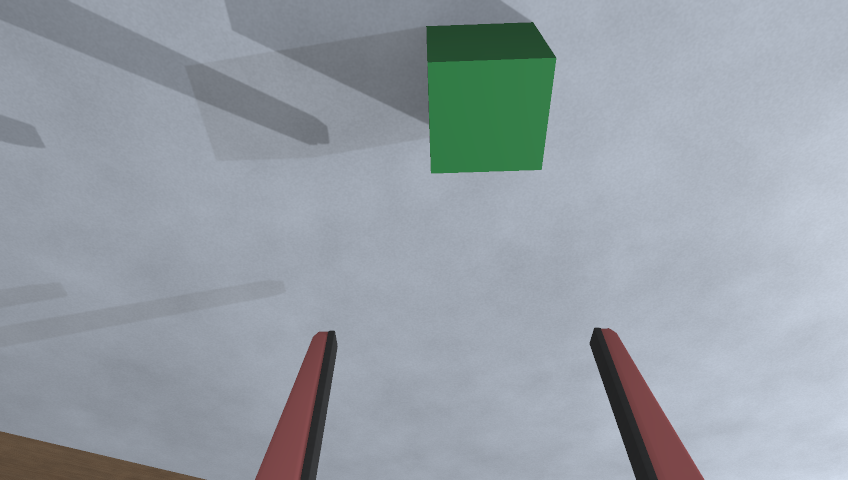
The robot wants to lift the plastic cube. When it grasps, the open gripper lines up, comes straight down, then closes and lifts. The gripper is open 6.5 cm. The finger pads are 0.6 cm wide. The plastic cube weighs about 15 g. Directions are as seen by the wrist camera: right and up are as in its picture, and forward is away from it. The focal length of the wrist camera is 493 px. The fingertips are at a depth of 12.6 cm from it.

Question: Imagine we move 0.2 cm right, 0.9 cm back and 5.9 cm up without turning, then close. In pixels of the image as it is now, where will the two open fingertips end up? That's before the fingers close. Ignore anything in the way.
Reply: (339, 97) and (613, 94)

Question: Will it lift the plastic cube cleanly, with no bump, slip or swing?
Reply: Yes

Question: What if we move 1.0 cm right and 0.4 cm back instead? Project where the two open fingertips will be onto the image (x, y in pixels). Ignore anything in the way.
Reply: (373, 341) and (636, 338)

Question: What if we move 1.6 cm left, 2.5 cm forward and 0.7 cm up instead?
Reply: (298, 298) and (510, 296)
